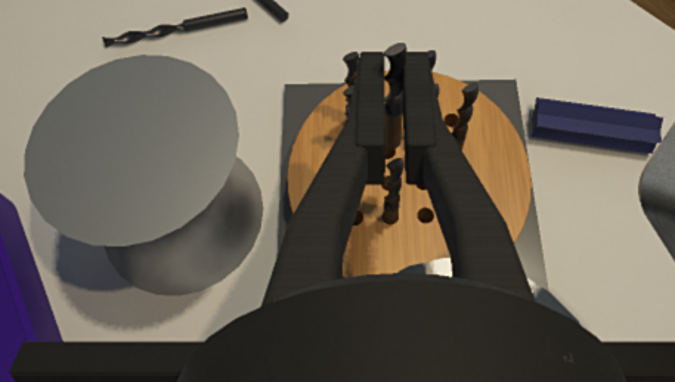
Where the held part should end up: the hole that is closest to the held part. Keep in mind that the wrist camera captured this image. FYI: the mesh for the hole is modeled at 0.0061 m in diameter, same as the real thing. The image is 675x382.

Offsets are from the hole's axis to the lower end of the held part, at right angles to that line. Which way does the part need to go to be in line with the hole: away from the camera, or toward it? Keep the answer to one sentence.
It needs to go away from the camera.
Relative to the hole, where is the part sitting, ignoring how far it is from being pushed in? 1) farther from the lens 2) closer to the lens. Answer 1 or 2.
2
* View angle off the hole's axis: 22 degrees
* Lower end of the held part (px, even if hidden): [392, 141]
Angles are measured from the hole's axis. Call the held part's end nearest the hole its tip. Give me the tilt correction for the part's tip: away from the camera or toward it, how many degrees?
Toward the camera, 6°
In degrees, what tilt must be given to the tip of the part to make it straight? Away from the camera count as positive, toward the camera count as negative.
-6°
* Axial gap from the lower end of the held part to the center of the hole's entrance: 39.7 mm
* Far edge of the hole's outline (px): [389, 175]
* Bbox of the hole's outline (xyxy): [380, 175, 397, 191]
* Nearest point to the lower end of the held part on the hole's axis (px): [392, 136]
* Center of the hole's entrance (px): [389, 183]
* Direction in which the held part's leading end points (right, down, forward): [0.00, 0.41, 0.91]
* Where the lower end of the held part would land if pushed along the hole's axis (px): [389, 187]
